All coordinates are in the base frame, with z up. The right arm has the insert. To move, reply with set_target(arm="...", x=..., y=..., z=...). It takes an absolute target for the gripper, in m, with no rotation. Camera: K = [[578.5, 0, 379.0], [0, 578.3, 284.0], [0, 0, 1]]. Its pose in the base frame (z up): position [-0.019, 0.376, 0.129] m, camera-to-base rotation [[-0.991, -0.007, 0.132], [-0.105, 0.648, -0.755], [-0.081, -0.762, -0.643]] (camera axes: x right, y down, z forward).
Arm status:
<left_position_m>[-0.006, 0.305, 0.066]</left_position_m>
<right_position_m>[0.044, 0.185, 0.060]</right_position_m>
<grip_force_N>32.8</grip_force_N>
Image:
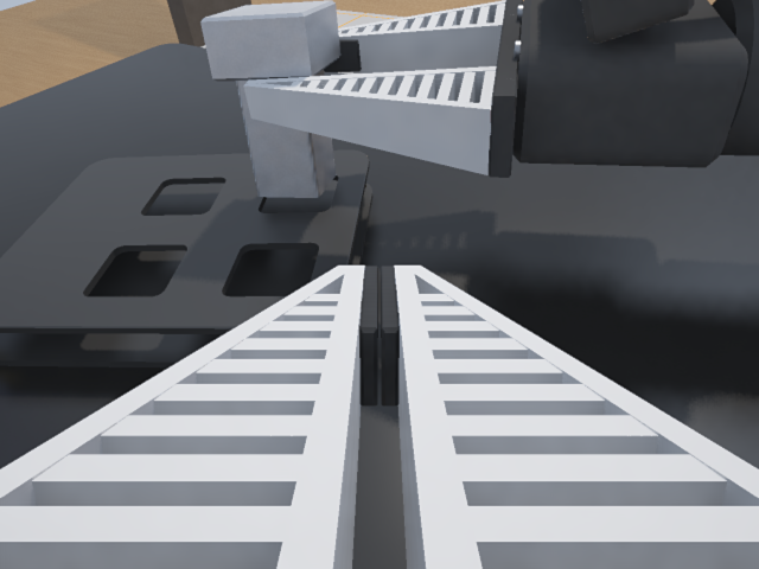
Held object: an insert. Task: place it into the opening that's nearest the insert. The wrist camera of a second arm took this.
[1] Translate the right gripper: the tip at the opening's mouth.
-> set_target(arm="right", x=0.044, y=0.185, z=0.057)
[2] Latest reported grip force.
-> 32.8 N
